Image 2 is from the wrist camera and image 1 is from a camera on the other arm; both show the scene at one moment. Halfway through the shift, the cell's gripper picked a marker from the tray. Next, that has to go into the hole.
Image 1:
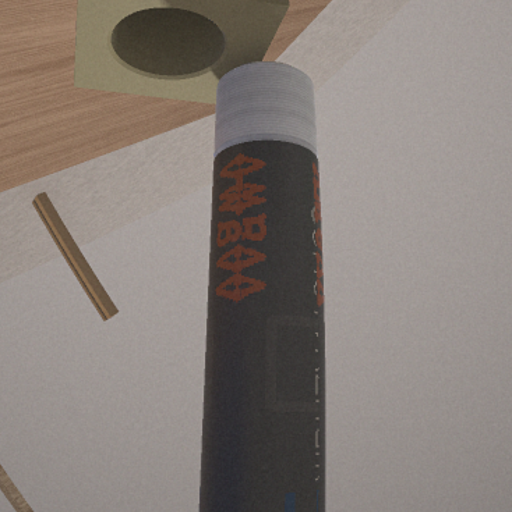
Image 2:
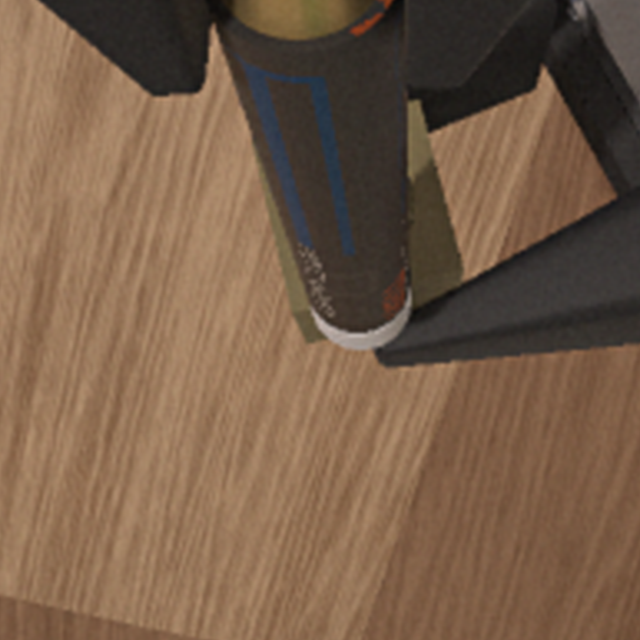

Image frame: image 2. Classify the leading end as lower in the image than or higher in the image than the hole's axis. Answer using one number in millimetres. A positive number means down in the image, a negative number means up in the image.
16.2
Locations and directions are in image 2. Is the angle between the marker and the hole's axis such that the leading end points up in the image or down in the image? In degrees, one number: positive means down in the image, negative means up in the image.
2
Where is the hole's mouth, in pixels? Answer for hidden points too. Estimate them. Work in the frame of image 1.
[167, 46]
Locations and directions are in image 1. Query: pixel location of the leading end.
[265, 85]
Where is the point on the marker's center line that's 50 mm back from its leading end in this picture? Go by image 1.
[264, 430]
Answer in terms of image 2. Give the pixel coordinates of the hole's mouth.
[361, 199]
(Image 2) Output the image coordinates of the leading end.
[361, 302]
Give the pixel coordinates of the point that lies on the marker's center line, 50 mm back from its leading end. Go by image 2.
[344, 208]
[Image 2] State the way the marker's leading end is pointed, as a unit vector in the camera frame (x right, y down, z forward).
[0.03, 0.21, 0.98]
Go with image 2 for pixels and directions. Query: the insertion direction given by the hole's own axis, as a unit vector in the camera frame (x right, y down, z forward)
[0.03, 0.18, 0.98]
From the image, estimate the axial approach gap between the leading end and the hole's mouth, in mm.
2.0 mm
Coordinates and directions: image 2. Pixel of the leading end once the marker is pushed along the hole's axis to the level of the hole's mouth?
[361, 304]
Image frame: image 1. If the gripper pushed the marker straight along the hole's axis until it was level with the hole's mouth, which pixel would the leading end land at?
[264, 74]
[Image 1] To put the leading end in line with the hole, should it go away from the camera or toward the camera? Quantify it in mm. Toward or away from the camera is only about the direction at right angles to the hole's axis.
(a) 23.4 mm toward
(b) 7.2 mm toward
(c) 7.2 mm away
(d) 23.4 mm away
b
